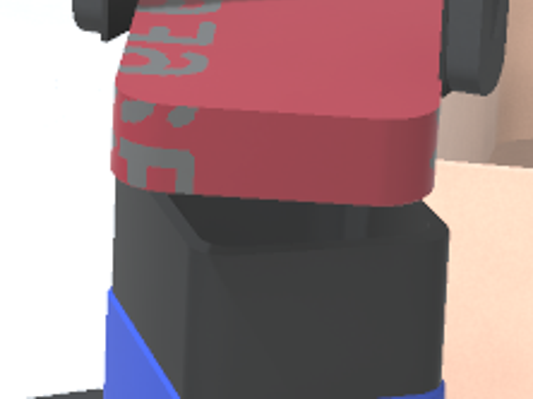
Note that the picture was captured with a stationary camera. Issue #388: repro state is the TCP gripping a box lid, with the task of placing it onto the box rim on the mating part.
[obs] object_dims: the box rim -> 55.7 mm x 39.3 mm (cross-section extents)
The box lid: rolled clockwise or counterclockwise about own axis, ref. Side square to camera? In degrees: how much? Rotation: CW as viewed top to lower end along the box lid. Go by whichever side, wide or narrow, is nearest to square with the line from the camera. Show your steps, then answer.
Across its lower end, its midline runs from (127, 108) to (435, 128)
Square to the camera, that would run from (126, 110) to (435, 127)
So it's rolled about 2° clockwise
Answer: 2° clockwise
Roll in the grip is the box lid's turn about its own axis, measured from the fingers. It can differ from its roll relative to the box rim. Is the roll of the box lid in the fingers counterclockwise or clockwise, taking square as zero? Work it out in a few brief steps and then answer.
Across its lower end, its midline runs from (127, 108) to (435, 128)
Square in the fingers, that would run from (143, 89) to (424, 148)
So it's rolled about 21° counterclockwise
Answer: Counterclockwise
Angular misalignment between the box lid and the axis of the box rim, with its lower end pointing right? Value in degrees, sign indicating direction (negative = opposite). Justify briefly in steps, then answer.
Lower end at (281, 118)
10 mm back along its center line: (286, 51)
If it were straight, that would be at (284, 50)
The difference has a component of 1.3 px right
At about 7.17 px/mm, that's 1.3 / 7.17 = 0.2 mm
Its top leans asin(0.2 / 10) = 1° that way, so its lower end points left
Answer: -1
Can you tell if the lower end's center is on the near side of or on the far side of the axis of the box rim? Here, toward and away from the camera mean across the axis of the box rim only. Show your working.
Lower end at (281, 118), box rim at (278, 186)
Gap along the axis ≈ 20.0 mm
Pushed straight on, it lands at (275, 253)
Its miss has a component of 66.7 px to the near side
Scale that way ≈ 2.28 px/mm
Offset = 66.7 / 2.28 = 29.3 mm
Answer: Near side
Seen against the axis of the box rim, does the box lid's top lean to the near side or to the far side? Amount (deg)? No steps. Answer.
4° to the near side
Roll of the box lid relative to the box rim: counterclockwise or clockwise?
Clockwise
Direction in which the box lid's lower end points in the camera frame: [-0.09, 0.96, 0.26]
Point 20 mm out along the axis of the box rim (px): (284, 59)
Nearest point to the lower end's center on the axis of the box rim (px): (284, 59)
